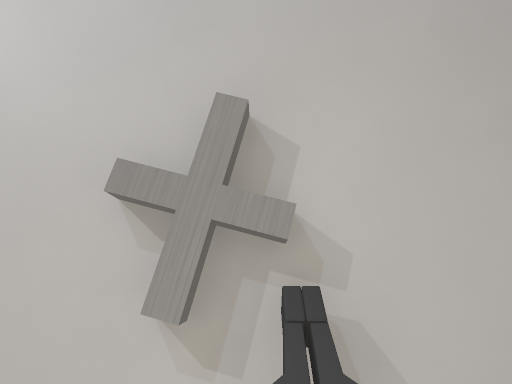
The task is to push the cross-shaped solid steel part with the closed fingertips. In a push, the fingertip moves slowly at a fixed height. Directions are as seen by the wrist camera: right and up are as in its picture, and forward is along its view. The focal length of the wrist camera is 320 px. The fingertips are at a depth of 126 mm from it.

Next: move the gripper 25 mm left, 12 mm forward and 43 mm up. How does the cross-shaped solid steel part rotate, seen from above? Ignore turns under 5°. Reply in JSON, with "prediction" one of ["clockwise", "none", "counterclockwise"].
{"prediction": "counterclockwise"}

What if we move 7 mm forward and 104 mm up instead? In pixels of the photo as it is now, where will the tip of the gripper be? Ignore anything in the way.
(297, 43)

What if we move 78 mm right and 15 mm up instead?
(498, 261)

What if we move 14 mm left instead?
(265, 299)
